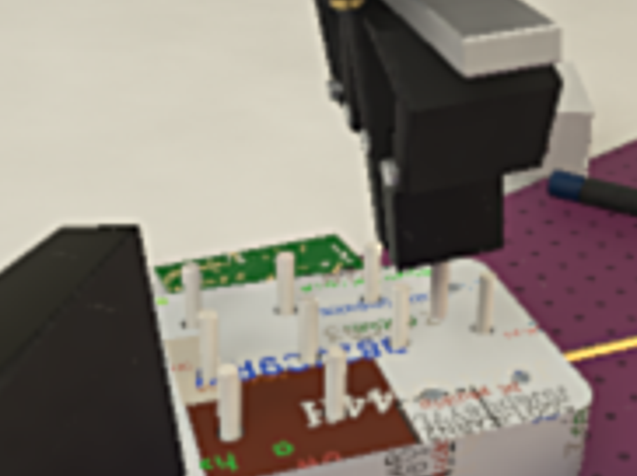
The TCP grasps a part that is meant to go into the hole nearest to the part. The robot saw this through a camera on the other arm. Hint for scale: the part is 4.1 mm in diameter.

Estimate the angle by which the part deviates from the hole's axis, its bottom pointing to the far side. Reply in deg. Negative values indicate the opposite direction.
0.1

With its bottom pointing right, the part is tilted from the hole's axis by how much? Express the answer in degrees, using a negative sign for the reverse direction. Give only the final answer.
0.4

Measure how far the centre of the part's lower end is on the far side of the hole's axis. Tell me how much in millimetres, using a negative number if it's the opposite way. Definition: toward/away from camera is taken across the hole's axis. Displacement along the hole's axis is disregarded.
-1

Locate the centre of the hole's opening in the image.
(431, 393)

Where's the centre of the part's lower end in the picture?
(437, 315)

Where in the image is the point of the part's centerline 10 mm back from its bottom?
(439, 275)

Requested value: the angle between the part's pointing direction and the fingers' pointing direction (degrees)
7.2

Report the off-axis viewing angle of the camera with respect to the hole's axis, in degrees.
54.6

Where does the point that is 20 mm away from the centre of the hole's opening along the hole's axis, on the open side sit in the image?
(436, 318)

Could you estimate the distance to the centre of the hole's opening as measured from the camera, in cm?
23.8 cm

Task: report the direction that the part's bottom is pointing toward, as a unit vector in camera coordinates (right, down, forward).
[-0.10, 0.89, 0.45]

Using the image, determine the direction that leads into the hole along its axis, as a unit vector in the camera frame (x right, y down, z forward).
[-0.10, 0.89, 0.45]

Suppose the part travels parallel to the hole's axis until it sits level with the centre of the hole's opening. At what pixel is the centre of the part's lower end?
(431, 394)

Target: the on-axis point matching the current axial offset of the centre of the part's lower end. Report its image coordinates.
(436, 314)
